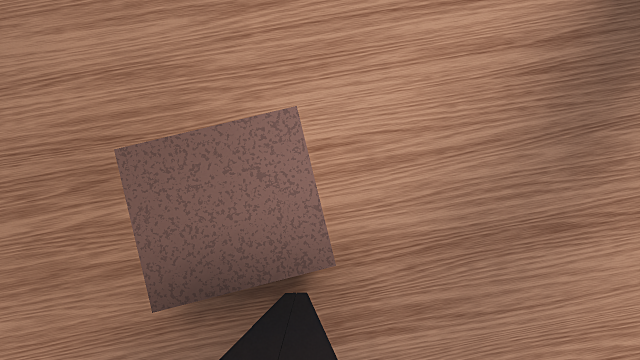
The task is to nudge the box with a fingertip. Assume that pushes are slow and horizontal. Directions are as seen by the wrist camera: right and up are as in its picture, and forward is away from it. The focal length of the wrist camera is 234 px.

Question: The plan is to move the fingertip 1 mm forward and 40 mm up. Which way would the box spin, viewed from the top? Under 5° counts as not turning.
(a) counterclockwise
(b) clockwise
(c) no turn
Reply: a

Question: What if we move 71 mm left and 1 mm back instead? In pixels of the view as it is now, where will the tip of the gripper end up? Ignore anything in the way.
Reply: (158, 303)
